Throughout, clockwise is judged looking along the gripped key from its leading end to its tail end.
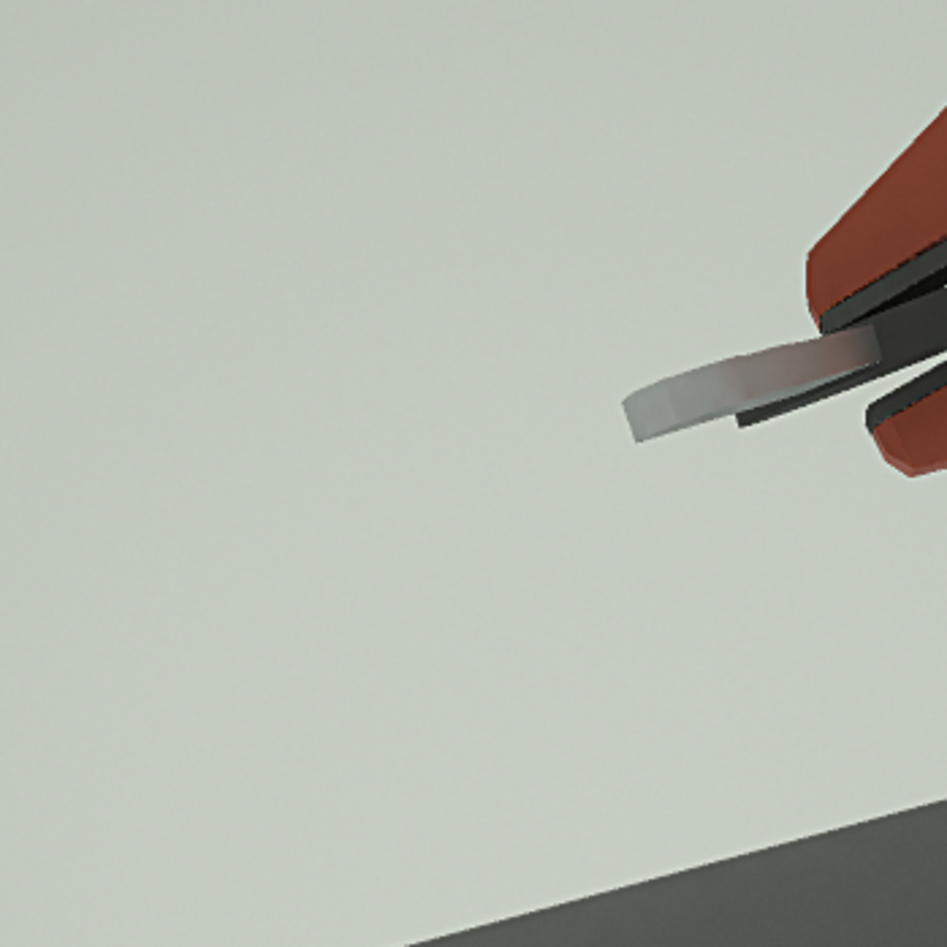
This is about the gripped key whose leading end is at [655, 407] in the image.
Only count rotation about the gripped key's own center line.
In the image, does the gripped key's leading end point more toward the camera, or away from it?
toward
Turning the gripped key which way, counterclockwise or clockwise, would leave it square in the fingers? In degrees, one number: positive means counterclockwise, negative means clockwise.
10
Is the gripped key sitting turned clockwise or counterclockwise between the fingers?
clockwise
